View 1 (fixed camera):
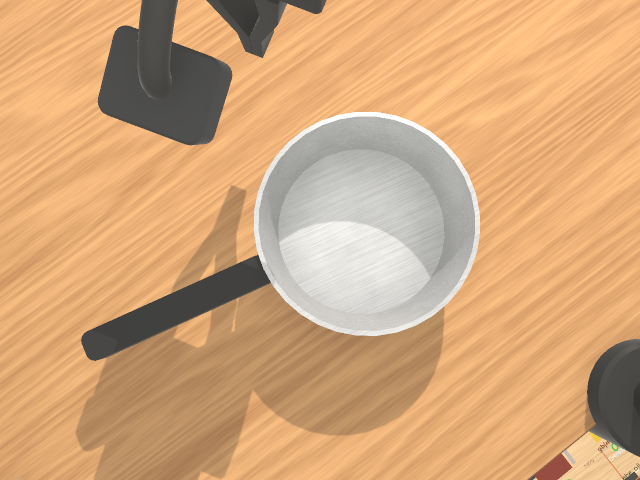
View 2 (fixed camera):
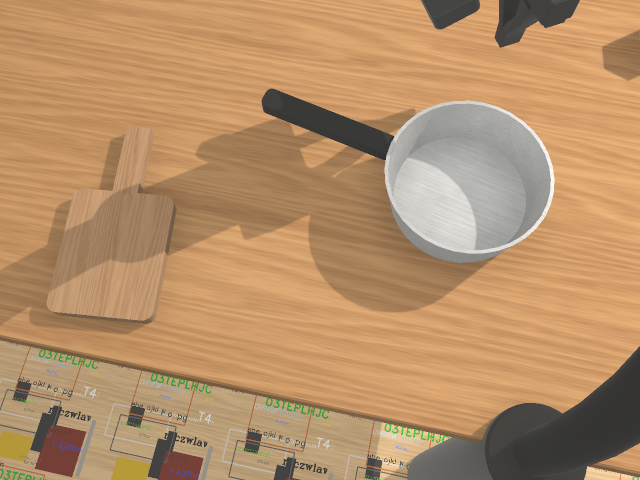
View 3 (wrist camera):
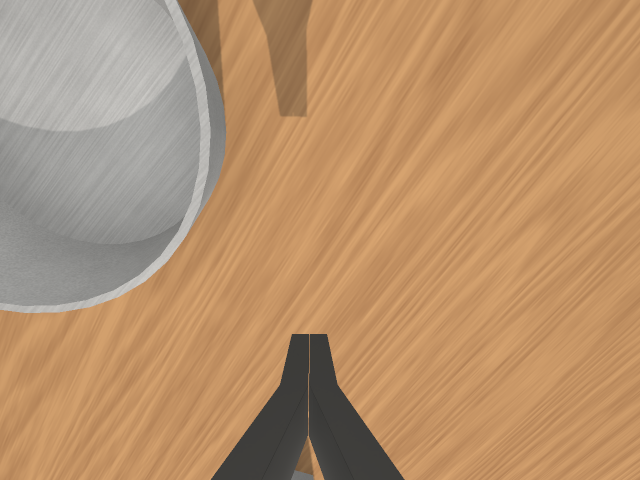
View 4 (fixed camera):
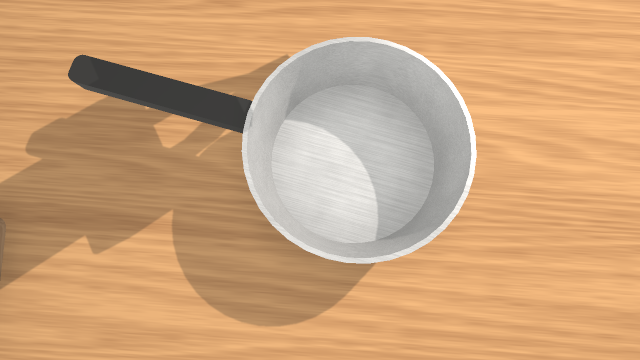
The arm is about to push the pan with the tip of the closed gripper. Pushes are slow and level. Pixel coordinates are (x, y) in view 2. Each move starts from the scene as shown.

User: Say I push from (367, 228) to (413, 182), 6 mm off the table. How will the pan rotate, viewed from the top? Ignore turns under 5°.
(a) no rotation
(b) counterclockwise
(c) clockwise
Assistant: c

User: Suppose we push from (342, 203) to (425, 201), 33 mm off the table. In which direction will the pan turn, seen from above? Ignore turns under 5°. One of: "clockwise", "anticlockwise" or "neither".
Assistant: anticlockwise

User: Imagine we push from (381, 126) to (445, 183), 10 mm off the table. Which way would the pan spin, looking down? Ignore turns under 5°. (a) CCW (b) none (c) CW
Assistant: b

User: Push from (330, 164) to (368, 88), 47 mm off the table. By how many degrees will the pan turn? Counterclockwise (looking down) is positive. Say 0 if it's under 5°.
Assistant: -30

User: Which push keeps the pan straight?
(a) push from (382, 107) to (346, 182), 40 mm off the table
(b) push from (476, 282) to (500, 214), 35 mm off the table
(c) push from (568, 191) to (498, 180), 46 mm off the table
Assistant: (c)

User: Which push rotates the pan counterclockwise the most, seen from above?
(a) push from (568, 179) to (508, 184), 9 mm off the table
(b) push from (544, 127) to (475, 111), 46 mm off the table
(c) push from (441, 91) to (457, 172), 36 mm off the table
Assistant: (b)
